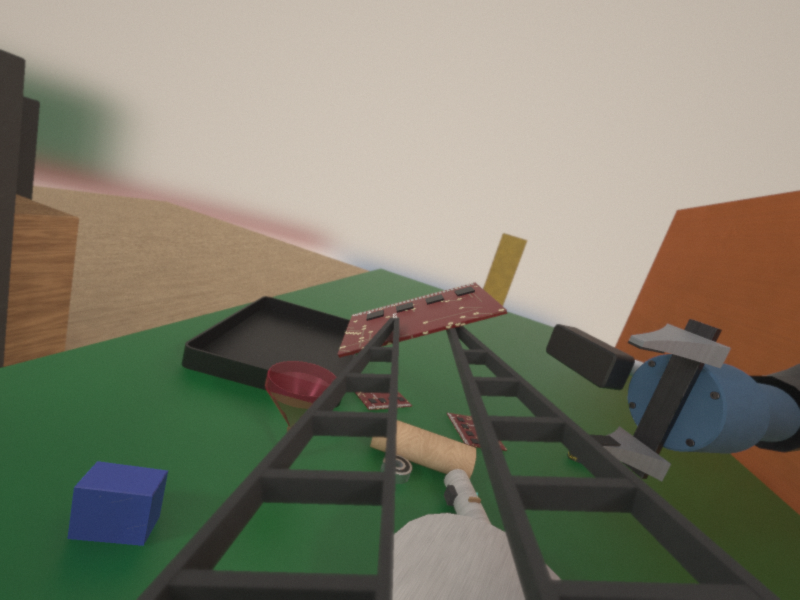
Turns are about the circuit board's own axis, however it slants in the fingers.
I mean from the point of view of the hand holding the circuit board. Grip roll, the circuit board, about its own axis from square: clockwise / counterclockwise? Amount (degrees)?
17° counterclockwise
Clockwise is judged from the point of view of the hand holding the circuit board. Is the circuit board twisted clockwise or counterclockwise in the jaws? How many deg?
17° counterclockwise
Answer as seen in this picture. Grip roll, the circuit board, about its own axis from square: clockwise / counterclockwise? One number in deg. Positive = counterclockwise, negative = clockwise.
17
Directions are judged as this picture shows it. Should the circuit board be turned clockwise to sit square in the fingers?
yes
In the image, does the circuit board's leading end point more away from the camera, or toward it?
away
